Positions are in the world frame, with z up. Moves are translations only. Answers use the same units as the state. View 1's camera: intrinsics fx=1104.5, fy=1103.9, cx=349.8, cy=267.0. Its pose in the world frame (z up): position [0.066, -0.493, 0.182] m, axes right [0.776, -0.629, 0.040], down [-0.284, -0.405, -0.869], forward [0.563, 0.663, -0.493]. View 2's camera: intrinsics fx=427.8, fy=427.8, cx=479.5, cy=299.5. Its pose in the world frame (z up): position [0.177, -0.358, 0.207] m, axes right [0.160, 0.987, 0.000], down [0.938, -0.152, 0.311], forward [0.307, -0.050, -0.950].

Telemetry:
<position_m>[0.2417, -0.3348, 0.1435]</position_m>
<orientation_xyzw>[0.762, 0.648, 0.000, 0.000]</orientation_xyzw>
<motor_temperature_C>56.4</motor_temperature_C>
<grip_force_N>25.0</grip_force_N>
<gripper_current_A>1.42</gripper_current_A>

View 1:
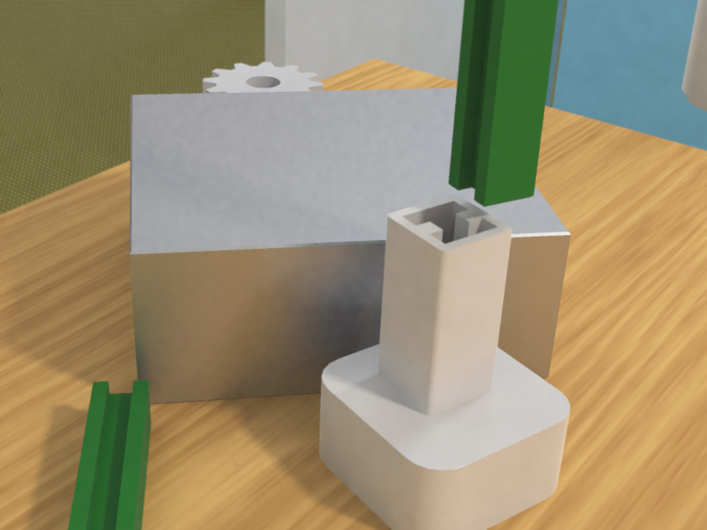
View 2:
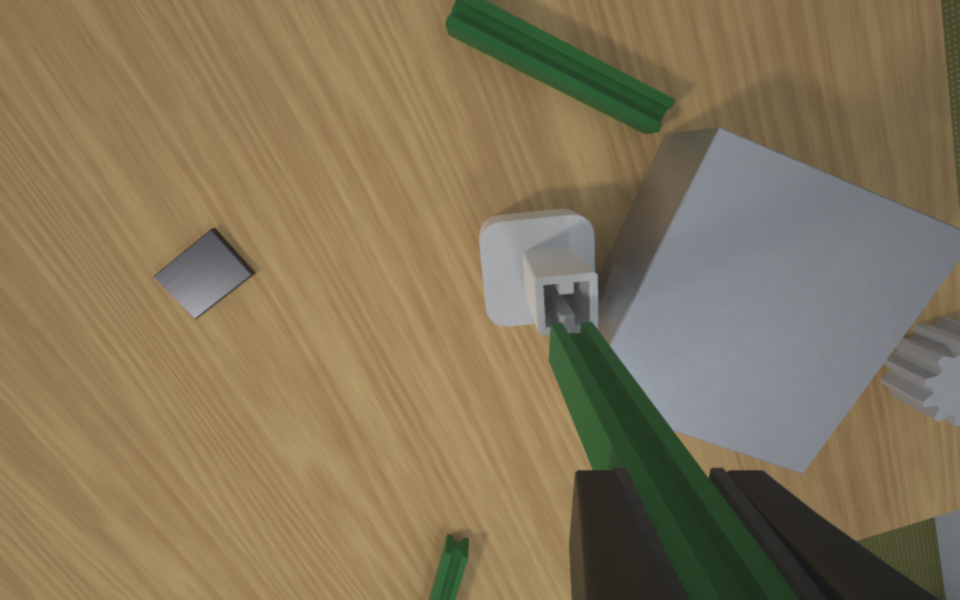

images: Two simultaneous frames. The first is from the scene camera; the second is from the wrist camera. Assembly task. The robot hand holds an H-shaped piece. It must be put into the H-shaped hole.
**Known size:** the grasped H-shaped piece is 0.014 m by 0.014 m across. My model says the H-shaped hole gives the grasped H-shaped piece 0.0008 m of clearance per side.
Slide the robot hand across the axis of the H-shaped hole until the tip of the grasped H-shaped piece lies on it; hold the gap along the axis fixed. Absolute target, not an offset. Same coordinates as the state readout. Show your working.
Now at [0.2417, -0.3348, 0.1435]
Move by [-0.0113, 0.0012, 0.0000]
x: 0.2417 - 0.0113 = 0.2304
y: -0.3348 + 0.0012 = -0.3336
z: 0.1435 + 0.0000 = 0.1435
Answer: [0.2304, -0.3336, 0.1435]

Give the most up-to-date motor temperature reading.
56.4 C

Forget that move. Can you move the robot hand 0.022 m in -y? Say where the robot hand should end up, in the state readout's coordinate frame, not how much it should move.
[0.2417, -0.3568, 0.1435]
